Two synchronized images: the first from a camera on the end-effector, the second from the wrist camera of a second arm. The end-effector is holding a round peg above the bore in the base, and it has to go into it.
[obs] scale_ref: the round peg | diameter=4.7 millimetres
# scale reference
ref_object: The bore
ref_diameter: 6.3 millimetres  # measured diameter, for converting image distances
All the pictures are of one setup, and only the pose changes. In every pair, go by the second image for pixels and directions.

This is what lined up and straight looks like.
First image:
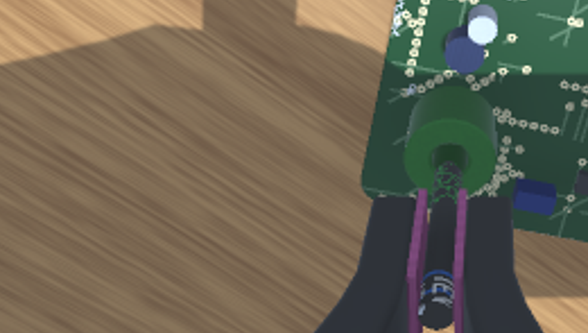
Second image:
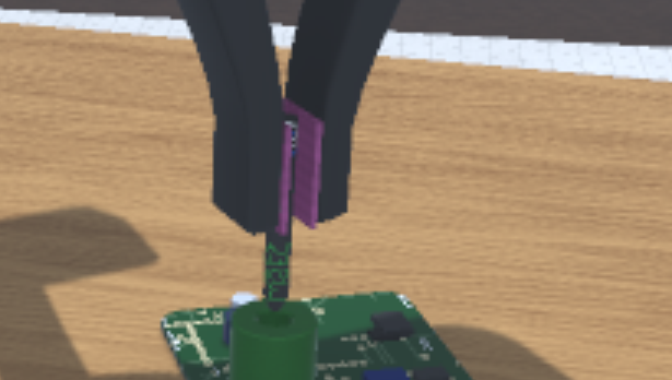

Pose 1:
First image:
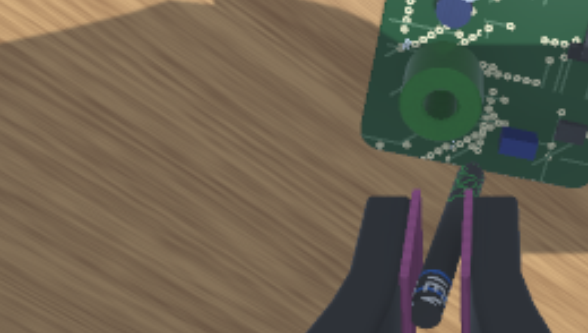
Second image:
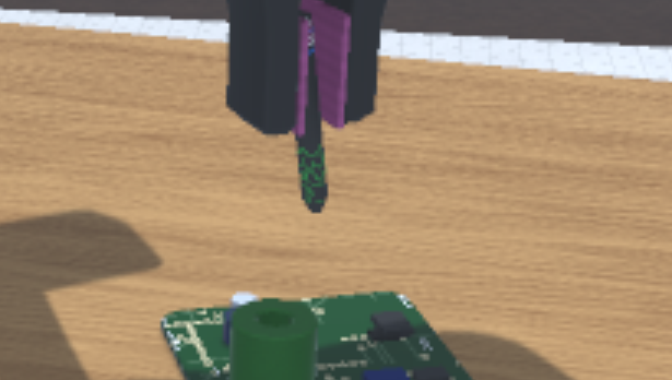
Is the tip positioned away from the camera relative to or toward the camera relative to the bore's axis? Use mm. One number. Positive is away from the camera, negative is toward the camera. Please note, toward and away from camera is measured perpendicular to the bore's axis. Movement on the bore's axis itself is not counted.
+3
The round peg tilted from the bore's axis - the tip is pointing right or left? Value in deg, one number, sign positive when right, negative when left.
+8
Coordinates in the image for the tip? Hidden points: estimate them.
(316, 210)
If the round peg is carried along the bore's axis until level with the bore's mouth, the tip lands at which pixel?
(310, 312)
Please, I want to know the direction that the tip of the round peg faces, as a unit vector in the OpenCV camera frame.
[0.12, 0.86, 0.49]
